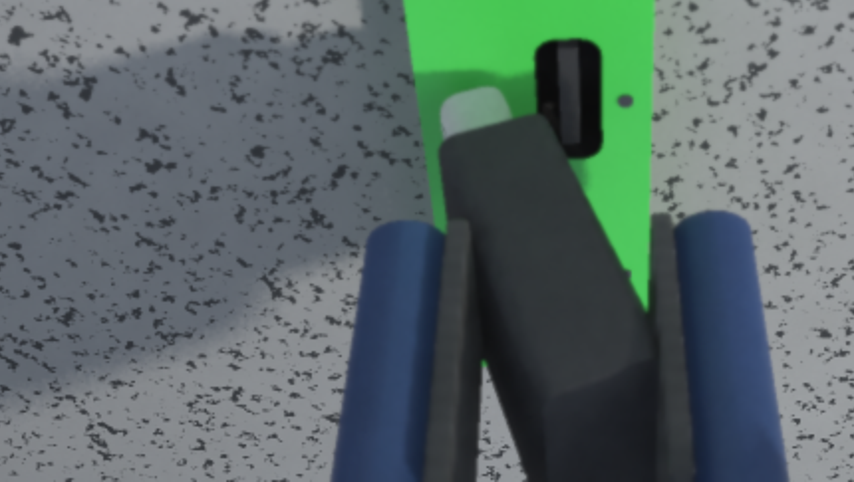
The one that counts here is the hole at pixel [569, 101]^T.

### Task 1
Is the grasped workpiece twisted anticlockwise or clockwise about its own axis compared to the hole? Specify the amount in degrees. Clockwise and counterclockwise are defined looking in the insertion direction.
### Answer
0 degrees
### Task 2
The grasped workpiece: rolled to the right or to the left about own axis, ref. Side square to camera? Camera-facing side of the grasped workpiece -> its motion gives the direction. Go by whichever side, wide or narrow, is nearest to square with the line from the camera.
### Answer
right
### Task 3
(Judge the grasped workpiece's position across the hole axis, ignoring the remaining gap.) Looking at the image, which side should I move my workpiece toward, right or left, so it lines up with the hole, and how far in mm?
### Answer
Right, 11 mm
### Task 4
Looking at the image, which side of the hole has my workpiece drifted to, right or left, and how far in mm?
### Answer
Left, 11 mm
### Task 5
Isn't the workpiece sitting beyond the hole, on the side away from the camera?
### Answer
Yes
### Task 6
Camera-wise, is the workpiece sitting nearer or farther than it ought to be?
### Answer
farther
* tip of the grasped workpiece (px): (475, 148)
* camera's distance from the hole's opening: 14.1 cm
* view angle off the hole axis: 41 degrees
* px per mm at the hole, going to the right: 8.1
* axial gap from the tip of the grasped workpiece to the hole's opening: 1 mm
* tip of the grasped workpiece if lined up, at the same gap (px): (569, 109)
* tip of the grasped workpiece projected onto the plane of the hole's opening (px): (476, 140)
